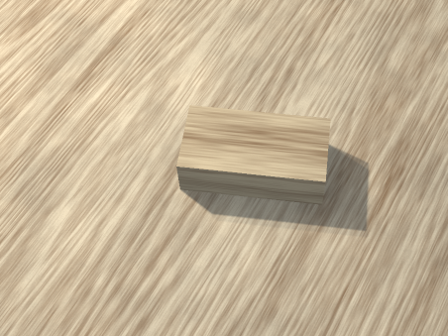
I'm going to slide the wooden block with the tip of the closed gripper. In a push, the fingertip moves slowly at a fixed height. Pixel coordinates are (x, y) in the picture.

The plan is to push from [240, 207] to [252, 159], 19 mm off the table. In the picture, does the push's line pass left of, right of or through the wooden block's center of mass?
Through it

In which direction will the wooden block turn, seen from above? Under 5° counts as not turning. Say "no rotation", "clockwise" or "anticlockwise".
no rotation
